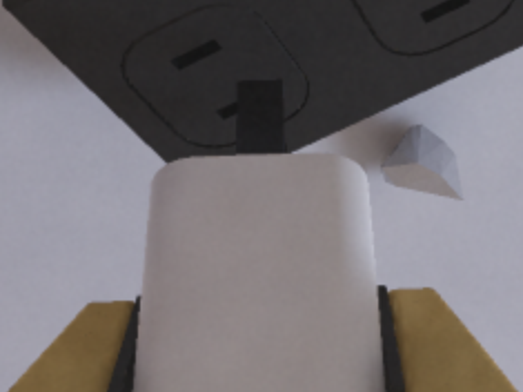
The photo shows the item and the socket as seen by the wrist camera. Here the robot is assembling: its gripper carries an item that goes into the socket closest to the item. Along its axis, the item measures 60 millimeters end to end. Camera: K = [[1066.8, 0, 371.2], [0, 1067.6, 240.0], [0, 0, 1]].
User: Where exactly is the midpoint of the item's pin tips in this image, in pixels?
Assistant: [263, 115]
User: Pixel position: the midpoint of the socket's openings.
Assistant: [218, 81]
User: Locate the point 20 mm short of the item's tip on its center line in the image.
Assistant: [263, 221]
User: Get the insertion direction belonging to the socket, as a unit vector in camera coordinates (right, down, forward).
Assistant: [-0.21, -0.80, 0.57]
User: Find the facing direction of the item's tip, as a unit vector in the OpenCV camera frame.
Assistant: [-0.07, -0.78, 0.62]
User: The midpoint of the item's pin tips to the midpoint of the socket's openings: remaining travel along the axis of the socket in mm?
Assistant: 6.4 mm
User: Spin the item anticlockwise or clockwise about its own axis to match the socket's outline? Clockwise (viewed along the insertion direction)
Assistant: Anticlockwise
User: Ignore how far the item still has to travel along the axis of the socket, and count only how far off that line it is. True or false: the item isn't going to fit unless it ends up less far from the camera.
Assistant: True
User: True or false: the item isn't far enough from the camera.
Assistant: False
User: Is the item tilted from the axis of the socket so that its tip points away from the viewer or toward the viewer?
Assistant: Away
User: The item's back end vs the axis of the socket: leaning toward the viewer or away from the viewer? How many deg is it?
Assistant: 4° toward
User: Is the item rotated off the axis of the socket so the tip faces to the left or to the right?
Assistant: Right
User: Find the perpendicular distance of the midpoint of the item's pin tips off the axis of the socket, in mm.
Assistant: 5.6
